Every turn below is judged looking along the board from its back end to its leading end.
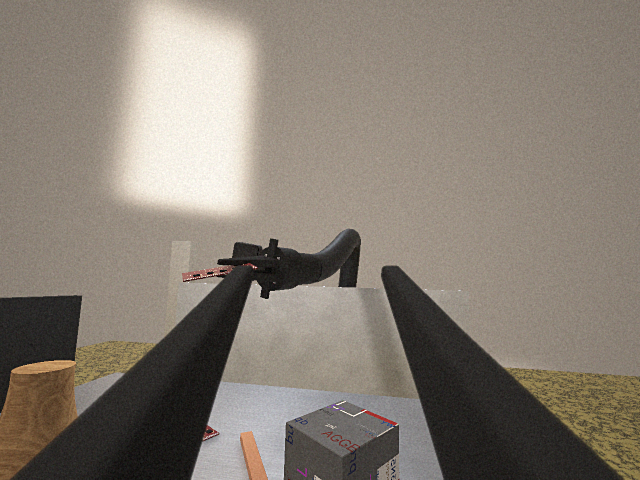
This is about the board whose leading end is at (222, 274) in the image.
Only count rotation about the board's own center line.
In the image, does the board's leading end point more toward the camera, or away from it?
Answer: Toward
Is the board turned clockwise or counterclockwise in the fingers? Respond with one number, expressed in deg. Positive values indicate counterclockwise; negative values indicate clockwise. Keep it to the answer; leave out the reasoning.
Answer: -17
